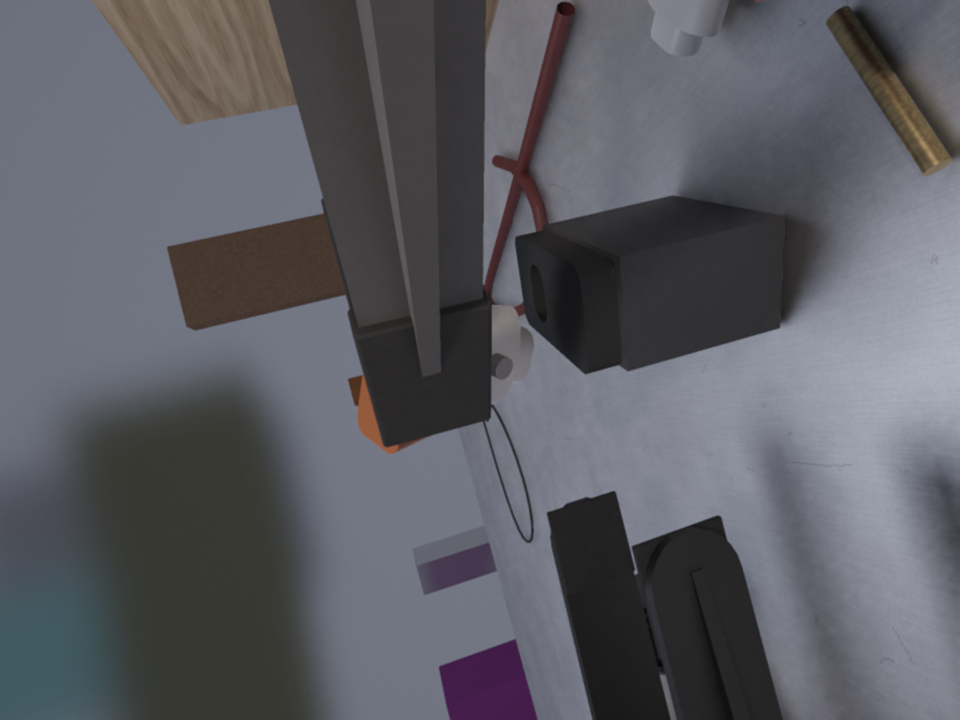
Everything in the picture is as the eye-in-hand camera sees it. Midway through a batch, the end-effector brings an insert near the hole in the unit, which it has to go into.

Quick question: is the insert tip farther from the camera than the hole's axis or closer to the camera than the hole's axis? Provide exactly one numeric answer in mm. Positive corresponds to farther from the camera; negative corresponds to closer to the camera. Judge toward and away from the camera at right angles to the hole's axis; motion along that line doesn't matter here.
-4.3
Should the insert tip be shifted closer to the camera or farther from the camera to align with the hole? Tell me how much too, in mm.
Farther, 4.3 mm
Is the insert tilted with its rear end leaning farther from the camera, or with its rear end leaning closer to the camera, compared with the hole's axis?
Closer
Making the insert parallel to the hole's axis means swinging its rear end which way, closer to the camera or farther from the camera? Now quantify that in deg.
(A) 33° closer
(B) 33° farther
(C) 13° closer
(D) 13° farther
B
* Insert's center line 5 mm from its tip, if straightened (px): (501, 359)
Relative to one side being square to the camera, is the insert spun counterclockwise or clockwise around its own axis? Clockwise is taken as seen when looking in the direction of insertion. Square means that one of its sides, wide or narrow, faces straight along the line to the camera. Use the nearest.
Clockwise
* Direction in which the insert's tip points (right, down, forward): [0.74, -0.04, 0.68]
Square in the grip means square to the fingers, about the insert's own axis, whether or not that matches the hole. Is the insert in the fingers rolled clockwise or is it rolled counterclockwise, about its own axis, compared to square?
Counterclockwise
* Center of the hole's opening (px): (538, 293)
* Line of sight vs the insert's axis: 43°
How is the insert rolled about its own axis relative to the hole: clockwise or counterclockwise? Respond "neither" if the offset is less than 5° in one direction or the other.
neither
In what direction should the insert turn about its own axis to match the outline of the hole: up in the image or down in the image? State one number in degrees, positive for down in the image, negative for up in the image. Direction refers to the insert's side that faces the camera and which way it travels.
-1
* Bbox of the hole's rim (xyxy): [530, 264, 546, 322]
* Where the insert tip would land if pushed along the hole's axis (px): (556, 344)
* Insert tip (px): (519, 354)
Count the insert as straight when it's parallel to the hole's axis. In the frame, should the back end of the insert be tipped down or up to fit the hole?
down
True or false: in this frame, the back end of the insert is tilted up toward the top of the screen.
True
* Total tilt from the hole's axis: 34°
